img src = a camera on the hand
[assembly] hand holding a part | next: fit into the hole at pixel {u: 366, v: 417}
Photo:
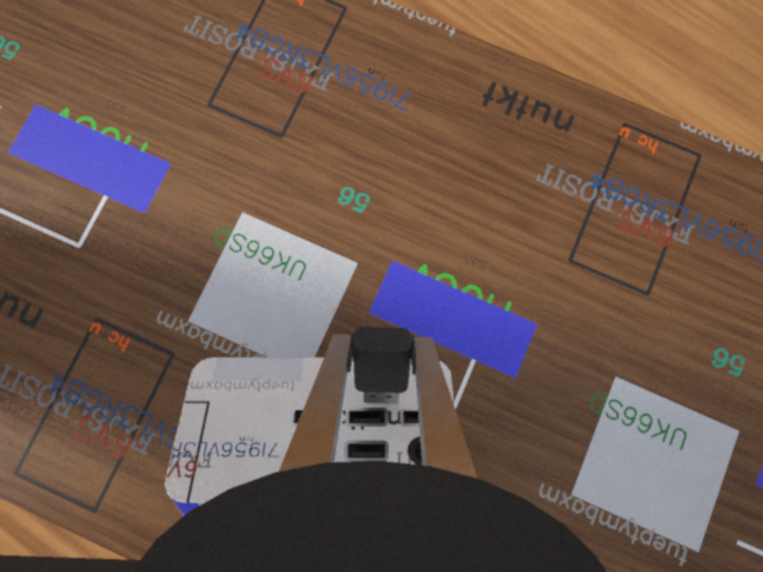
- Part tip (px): (381, 397)
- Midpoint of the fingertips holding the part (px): (382, 341)
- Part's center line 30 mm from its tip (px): (382, 353)
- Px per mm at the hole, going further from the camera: 2.6
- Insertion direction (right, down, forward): [-0.01, 0.64, 0.77]
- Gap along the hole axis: 3.6 mm
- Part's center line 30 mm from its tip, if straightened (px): (382, 349)
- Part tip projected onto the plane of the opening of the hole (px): (380, 402)
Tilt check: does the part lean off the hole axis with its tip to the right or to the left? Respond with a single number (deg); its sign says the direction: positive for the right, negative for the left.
0
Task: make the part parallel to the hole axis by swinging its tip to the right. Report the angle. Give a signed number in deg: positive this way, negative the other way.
0
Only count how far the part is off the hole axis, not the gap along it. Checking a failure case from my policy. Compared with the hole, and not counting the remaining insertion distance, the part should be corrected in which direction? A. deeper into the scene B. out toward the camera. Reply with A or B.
B
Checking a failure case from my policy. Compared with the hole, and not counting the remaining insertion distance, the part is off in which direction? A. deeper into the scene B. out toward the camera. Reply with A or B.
A
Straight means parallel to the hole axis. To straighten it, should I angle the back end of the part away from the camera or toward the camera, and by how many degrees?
Away from the camera, 3 degrees
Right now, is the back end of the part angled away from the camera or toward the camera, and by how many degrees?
Toward the camera, 3 degrees
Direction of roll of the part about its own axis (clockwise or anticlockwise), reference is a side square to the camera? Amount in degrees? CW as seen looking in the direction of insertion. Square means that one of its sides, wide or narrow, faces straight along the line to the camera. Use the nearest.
Clockwise, 1 degree
